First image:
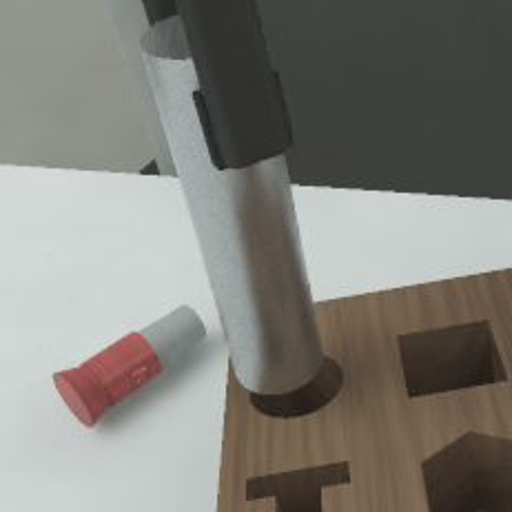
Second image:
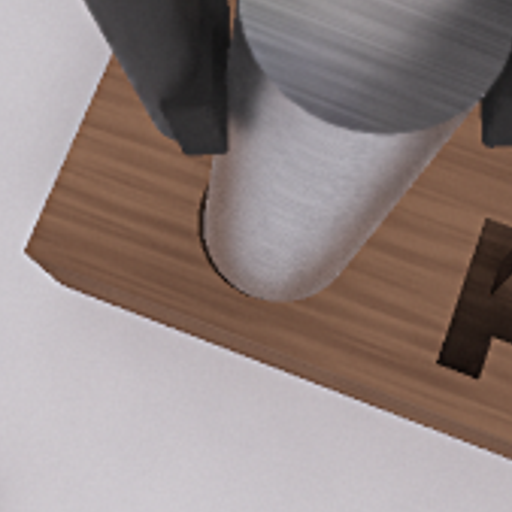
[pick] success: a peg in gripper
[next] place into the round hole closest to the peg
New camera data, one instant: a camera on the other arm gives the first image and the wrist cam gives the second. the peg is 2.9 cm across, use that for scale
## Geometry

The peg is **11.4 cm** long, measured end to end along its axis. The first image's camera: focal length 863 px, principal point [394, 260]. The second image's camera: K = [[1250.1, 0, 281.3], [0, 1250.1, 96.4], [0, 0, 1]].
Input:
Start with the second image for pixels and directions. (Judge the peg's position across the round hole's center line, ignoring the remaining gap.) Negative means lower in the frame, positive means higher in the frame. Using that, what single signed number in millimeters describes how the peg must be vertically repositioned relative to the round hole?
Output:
+3.5 mm
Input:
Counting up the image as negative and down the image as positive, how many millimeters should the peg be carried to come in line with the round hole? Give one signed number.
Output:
-3.5 mm
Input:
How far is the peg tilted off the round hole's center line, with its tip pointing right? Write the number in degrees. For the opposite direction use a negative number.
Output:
-6
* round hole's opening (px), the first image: [295, 384]
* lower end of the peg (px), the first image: [279, 361]
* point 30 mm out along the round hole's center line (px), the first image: [277, 313]
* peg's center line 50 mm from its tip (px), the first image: [250, 239]
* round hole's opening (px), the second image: [277, 220]
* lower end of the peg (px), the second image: [280, 225]
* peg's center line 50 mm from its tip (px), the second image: [309, 157]
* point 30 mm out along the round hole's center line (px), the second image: [275, 185]
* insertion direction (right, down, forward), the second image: [0.01, 0.30, 0.95]
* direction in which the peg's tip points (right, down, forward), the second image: [-0.09, 0.30, 0.95]
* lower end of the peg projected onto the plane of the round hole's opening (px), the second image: [281, 237]
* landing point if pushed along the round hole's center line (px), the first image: [287, 389]
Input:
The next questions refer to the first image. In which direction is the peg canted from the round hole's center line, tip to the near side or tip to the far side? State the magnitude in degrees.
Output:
far side, 6 degrees
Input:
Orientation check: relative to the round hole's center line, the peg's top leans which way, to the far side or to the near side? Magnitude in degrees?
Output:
near side, 6 degrees
